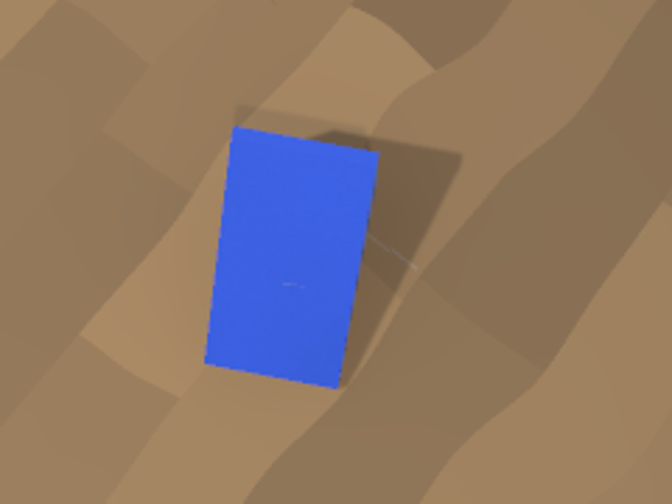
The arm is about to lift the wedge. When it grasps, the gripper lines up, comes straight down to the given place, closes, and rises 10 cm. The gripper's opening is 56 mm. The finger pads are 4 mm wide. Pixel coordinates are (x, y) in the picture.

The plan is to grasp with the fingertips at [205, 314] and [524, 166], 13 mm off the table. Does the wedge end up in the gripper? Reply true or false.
false
